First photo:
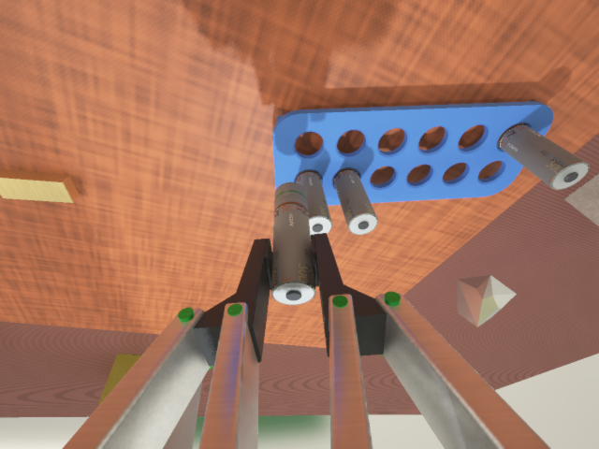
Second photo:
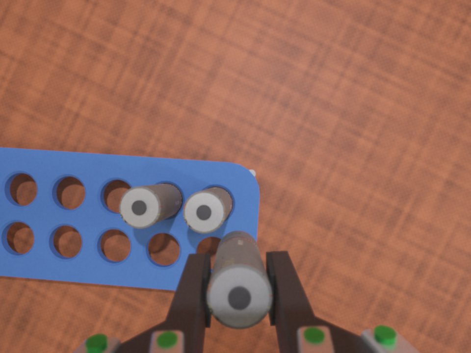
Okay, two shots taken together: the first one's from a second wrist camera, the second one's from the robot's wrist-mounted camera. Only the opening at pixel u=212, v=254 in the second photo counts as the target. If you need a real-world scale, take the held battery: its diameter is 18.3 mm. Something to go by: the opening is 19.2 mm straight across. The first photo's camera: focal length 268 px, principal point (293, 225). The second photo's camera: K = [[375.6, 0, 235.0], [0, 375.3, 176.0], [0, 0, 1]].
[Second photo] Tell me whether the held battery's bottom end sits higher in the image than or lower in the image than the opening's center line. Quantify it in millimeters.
higher, 9.4 mm
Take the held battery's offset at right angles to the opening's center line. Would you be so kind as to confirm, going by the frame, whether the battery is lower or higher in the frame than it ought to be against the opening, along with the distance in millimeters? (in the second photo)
Higher, 9.4 mm
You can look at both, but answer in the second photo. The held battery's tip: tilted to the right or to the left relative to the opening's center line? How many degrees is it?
left, 2.9°
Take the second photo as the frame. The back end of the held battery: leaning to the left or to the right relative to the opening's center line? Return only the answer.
right
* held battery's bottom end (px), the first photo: (290, 194)
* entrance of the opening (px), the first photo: (309, 146)
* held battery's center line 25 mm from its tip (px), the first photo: (291, 225)
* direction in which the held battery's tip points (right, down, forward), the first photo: [-0.03, -0.70, 0.71]
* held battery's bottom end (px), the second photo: (238, 250)
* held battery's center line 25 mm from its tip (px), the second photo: (238, 263)
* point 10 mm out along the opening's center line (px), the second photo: (210, 258)
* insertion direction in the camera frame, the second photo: [0.05, 0.00, 1.00]
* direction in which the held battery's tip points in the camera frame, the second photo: [0.00, 0.00, 1.00]
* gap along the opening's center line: 36.0 mm
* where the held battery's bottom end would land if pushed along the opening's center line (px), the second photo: (241, 237)
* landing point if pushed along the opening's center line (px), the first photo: (286, 161)
